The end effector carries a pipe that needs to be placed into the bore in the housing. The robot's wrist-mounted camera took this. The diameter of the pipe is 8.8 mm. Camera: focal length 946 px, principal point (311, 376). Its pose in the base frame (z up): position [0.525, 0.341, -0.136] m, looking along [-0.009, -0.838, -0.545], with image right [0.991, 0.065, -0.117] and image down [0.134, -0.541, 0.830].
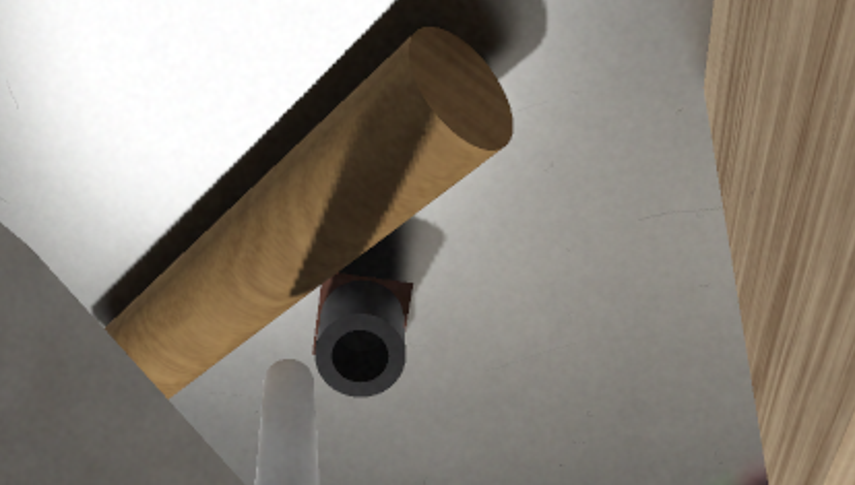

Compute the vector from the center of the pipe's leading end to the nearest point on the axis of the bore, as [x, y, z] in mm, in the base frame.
[12.2, 0.9, -0.6]
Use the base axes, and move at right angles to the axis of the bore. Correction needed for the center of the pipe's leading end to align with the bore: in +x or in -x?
+x
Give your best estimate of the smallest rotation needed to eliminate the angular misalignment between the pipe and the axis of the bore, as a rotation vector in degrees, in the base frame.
[4, -4, 2]
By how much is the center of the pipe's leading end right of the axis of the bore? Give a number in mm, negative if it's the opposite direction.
-12.2
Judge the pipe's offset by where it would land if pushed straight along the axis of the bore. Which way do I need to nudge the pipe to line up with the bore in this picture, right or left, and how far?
Right, 12.2 mm
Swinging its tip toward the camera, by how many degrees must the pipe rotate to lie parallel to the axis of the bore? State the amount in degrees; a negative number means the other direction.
+4
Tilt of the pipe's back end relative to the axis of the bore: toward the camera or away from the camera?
toward
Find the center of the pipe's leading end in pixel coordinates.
(288, 382)
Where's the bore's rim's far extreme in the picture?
(356, 382)
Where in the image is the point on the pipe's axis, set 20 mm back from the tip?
(288, 429)
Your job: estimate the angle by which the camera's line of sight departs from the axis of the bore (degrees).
24°
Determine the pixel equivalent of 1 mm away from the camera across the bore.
4.9
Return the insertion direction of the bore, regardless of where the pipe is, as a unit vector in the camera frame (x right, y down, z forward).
[0.07, -0.42, 0.91]
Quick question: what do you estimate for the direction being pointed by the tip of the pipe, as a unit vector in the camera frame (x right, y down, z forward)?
[-0.02, -0.36, 0.93]
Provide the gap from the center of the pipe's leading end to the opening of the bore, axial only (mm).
13.1 mm
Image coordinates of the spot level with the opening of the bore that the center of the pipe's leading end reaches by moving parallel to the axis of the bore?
(294, 352)
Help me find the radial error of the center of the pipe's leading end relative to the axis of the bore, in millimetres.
12.3 mm
